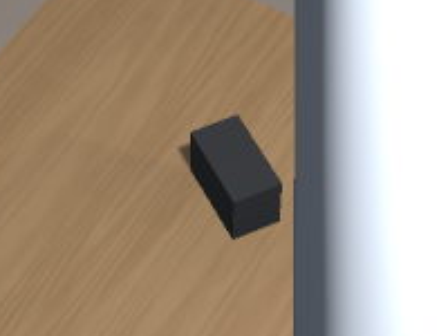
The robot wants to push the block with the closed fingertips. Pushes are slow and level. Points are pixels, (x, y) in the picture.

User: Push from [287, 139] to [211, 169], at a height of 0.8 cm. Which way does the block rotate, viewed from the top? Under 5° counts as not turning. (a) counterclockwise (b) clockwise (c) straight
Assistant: a
